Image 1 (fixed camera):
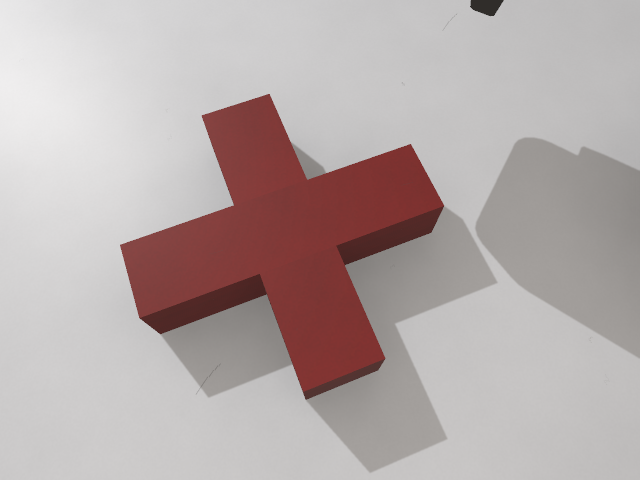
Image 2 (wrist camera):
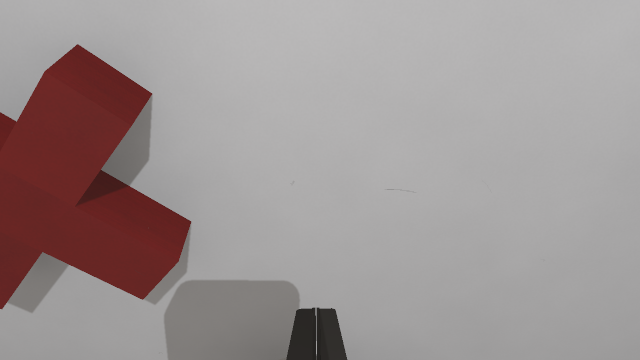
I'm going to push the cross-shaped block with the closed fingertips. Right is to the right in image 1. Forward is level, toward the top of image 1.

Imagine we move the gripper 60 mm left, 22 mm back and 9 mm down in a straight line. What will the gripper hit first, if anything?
Nothing
